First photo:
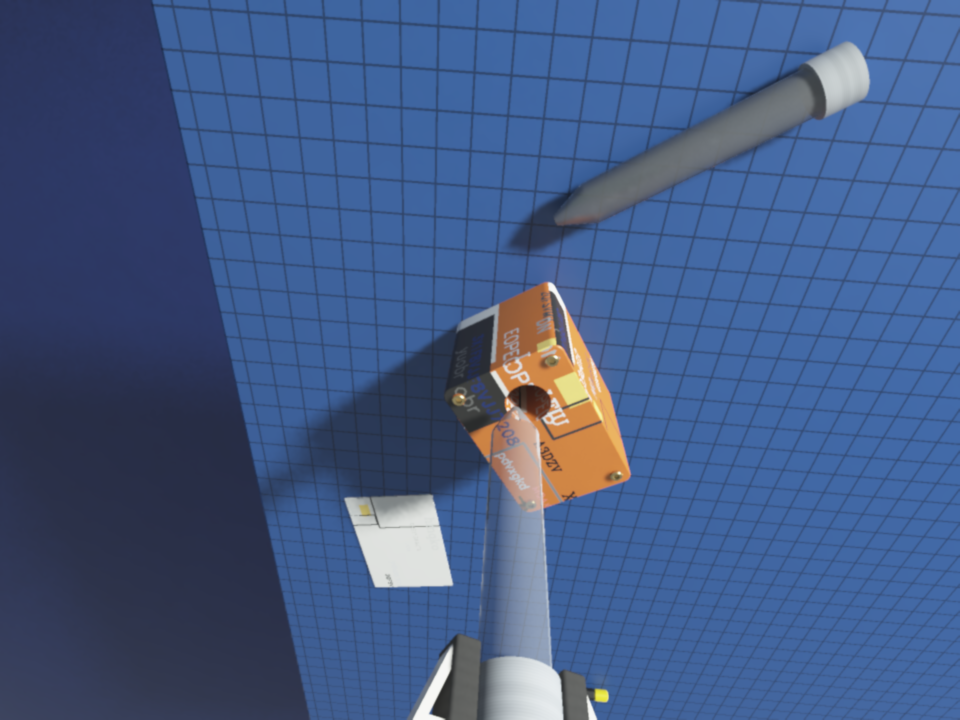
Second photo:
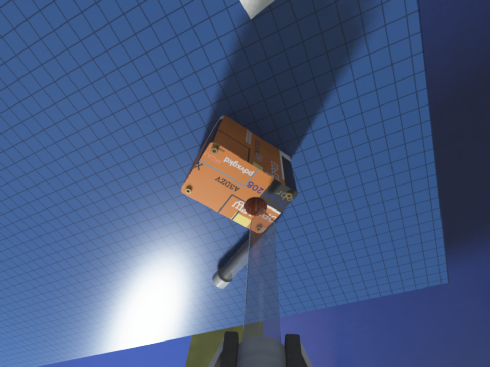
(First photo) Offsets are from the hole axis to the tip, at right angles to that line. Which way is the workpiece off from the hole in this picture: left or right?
left
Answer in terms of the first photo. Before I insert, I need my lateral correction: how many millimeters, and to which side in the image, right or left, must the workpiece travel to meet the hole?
5 mm, right
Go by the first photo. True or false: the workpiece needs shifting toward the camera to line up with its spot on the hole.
False
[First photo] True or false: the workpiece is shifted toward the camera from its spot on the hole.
True
